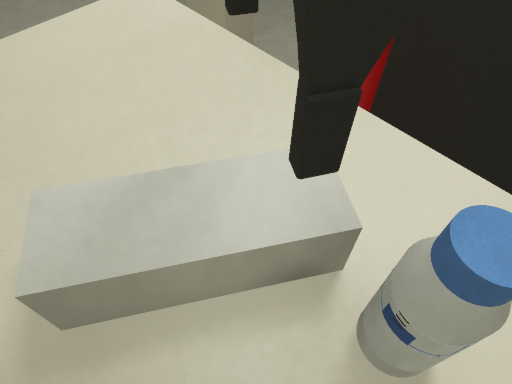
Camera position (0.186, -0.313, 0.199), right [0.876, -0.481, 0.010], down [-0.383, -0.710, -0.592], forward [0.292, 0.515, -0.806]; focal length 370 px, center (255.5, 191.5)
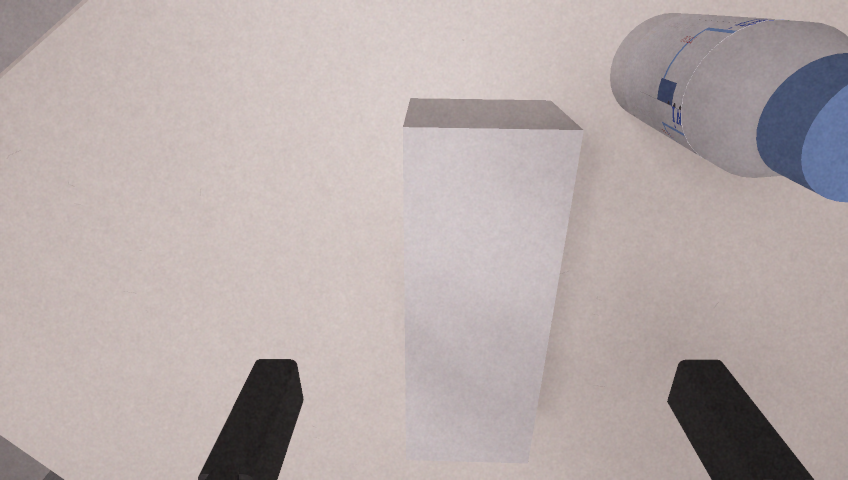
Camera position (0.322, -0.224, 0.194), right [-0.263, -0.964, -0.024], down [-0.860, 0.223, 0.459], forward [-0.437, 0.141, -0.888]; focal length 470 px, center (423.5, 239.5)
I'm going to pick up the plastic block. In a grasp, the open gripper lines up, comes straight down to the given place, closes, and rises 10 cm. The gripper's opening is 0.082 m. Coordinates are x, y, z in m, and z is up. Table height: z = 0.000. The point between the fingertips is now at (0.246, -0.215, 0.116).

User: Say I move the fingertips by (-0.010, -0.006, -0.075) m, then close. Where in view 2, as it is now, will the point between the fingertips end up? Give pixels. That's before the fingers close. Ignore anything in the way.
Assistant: (486, 252)

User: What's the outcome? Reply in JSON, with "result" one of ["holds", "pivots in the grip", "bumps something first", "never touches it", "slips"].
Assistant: {"result": "holds"}

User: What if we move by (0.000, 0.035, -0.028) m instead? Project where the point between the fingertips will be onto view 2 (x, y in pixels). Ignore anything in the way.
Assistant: (356, 330)

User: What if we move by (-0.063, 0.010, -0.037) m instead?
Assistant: (482, 438)

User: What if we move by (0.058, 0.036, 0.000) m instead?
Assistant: (218, 180)

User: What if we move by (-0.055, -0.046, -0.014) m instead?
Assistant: (678, 456)

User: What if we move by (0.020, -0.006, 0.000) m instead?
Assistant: (492, 303)

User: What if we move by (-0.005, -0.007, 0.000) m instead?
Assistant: (519, 392)
